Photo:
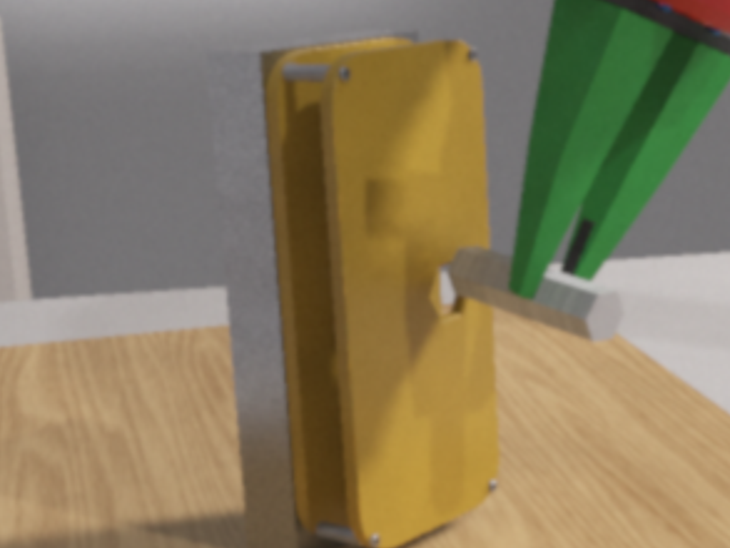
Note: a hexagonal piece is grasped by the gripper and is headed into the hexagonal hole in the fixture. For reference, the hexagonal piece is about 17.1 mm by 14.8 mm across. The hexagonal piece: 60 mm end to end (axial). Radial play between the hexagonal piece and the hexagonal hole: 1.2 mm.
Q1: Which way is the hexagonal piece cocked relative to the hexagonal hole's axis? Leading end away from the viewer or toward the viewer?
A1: away
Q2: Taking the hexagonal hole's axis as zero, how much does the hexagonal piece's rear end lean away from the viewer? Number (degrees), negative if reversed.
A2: -7
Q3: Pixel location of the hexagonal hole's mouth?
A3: [451, 291]
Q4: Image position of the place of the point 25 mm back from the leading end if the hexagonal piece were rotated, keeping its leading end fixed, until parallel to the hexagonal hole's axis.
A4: [529, 276]
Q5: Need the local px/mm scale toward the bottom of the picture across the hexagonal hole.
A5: 3.1
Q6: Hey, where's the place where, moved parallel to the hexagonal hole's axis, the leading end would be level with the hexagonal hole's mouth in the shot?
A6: [449, 267]
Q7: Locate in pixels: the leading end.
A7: [465, 269]
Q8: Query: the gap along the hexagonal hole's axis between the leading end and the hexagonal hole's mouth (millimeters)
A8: 7
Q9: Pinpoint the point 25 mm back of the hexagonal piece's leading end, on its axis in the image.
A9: [521, 288]
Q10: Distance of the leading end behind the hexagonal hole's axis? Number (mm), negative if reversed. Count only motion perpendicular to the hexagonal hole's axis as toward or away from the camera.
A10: -2
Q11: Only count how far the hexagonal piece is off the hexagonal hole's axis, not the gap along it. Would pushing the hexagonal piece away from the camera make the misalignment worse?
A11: No
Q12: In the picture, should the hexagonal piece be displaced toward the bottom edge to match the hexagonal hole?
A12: Yes
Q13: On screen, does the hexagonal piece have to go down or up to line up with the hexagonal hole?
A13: Down
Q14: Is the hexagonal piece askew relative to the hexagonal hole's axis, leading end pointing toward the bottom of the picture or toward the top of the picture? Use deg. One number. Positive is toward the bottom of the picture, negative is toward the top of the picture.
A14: -9
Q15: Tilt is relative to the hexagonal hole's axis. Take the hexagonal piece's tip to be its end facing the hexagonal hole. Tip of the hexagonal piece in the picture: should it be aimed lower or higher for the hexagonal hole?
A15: lower
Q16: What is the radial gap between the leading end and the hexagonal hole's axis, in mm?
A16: 8
